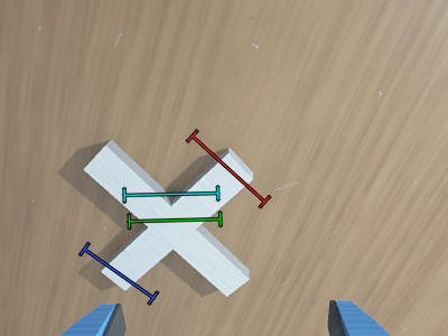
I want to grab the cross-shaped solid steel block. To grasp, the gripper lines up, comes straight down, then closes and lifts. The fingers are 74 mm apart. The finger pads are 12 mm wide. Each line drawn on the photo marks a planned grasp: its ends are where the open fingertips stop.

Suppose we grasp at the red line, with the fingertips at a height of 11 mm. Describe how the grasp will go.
It swings in the fingers, since they grip too far from its center of mass.
